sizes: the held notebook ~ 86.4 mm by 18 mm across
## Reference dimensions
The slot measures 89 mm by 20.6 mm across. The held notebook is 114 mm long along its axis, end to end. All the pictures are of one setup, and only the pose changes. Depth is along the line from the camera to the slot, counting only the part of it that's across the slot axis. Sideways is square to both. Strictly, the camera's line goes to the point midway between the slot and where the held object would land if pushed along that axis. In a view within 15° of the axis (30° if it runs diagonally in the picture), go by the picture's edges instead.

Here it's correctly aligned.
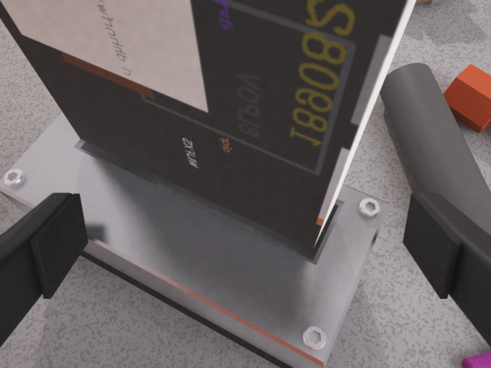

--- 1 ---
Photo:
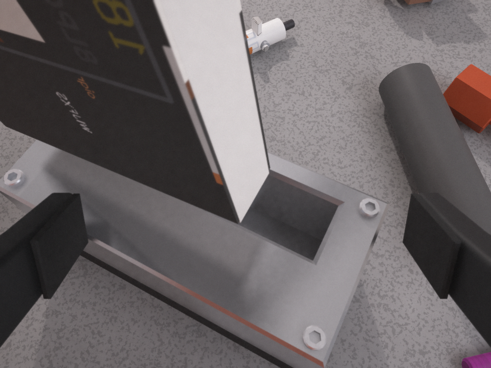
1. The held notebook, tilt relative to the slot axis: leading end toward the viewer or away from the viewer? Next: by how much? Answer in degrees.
Toward, 6.7 degrees
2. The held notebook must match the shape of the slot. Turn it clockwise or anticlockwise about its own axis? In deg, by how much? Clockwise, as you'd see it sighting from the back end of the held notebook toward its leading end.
0.0 degrees
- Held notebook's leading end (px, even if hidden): (126, 147)

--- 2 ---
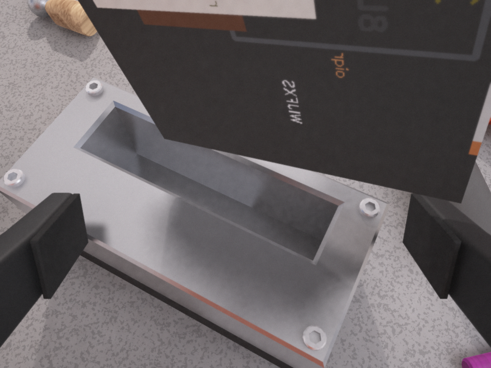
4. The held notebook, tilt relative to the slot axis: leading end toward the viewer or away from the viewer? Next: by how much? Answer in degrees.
Toward, 7.1 degrees
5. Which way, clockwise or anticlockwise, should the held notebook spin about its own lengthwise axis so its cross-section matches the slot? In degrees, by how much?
Clockwise, 3.8 degrees
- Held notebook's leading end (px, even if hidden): (300, 143)
